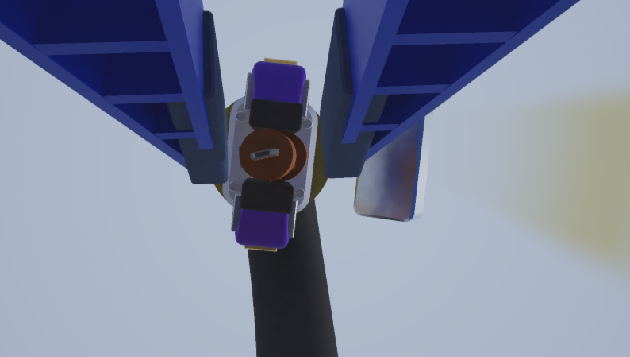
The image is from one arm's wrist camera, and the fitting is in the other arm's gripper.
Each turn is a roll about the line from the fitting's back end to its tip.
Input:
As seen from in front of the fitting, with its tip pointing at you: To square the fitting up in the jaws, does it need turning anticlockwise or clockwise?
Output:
Clockwise

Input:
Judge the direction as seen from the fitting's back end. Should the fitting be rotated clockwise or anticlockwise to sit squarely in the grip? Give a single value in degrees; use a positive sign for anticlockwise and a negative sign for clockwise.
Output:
18

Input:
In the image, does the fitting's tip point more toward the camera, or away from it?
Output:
Toward

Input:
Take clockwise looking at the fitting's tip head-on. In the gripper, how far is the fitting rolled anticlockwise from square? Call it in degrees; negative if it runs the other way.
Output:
18

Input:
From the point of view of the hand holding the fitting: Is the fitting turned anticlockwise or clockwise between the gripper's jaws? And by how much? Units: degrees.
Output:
18 deg clockwise
